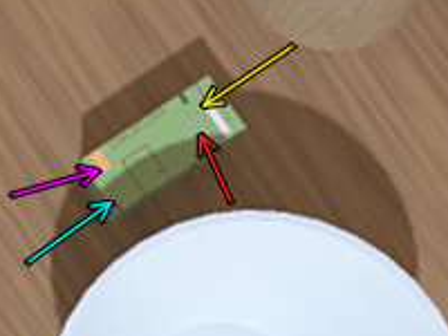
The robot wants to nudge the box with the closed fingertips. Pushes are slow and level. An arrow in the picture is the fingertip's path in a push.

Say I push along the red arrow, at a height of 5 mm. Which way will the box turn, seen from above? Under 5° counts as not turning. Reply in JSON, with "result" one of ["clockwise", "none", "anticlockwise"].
{"result": "anticlockwise"}
